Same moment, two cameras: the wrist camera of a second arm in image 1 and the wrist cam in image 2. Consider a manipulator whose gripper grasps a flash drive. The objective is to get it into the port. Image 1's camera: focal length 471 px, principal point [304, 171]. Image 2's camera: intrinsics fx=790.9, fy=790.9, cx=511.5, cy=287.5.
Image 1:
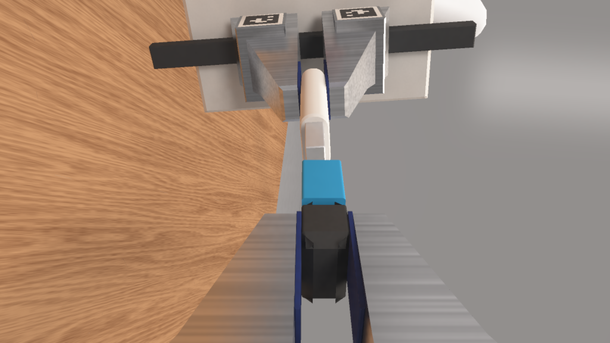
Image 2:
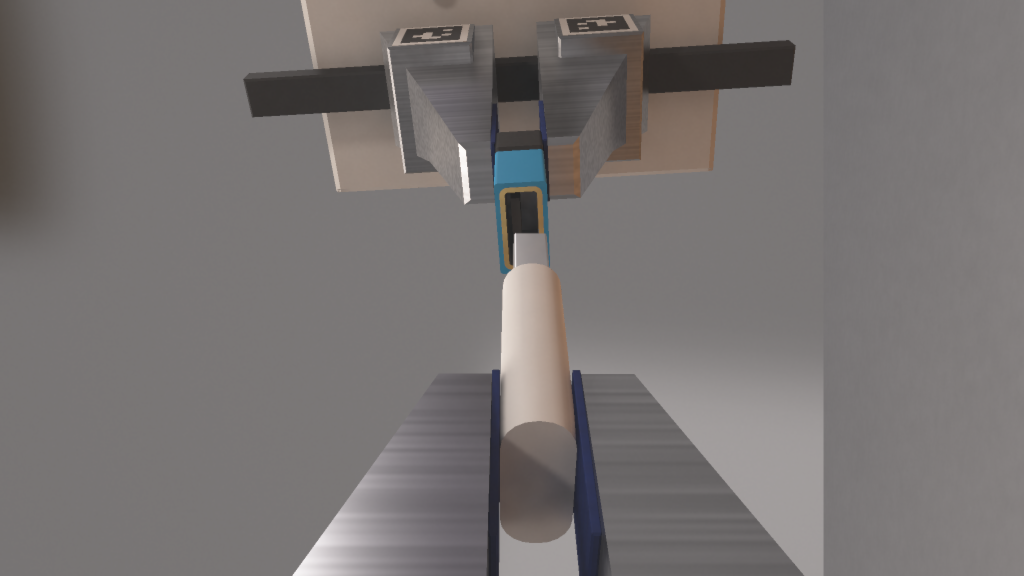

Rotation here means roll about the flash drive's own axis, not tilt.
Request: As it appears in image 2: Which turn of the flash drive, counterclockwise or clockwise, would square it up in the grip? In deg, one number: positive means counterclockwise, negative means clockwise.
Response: 0
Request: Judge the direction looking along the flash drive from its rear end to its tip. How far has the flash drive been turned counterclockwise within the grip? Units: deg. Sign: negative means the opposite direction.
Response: 0
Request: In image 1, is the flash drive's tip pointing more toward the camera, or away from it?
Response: toward
